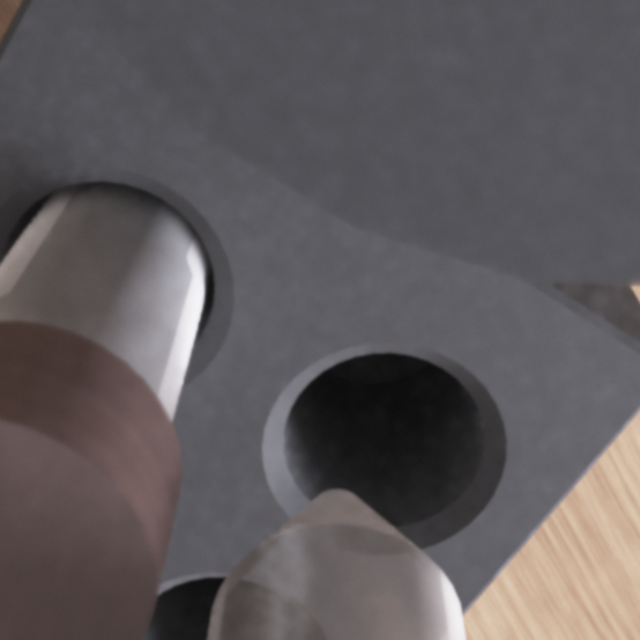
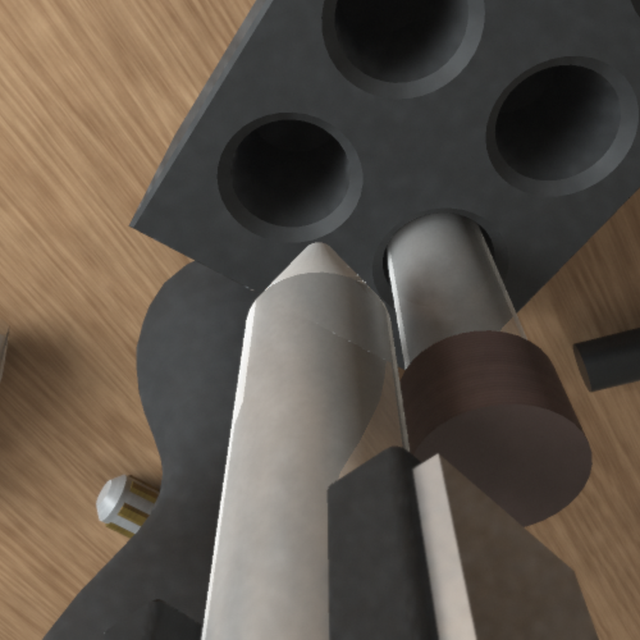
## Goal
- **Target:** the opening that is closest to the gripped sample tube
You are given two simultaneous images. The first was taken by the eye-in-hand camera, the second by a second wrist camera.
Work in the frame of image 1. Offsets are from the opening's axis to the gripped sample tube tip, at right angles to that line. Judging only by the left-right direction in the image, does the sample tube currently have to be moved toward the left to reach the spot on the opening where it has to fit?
No

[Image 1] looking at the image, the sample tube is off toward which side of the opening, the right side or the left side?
the left side

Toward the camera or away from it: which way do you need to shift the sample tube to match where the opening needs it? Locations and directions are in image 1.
Away

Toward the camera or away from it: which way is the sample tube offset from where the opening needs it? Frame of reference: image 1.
Toward

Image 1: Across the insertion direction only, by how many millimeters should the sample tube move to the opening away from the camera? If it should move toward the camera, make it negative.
+4.2 mm

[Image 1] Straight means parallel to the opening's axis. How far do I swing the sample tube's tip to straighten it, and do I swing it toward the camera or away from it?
2°, toward the camera

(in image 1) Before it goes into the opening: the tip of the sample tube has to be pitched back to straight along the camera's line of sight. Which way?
Toward the lens
